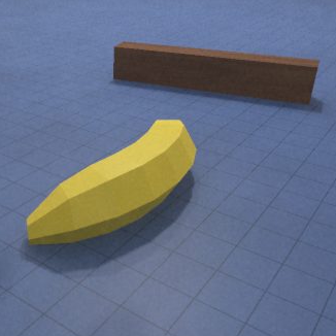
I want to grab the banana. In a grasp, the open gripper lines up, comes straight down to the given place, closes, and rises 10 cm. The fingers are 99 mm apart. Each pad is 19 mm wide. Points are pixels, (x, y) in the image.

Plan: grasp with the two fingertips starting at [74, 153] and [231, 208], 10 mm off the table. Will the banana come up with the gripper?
Yes
